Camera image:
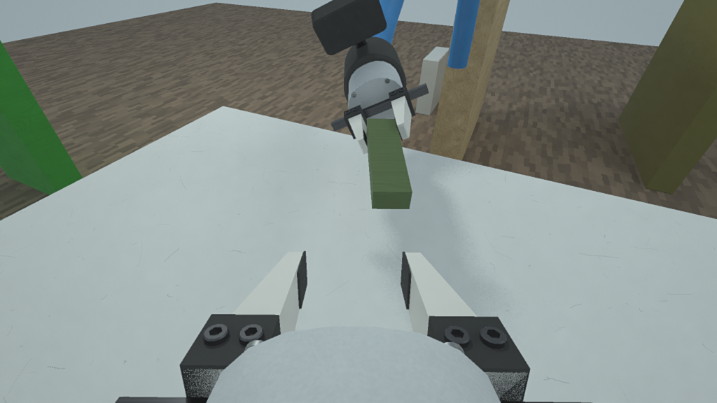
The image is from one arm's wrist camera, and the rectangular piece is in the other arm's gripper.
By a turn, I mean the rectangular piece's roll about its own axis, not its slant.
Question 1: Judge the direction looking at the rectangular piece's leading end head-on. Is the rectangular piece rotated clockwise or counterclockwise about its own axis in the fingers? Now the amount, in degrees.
24 deg clockwise

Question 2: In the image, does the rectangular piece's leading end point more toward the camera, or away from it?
toward

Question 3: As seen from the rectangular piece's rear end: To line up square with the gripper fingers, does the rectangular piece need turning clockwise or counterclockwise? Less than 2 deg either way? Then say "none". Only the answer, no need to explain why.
clockwise
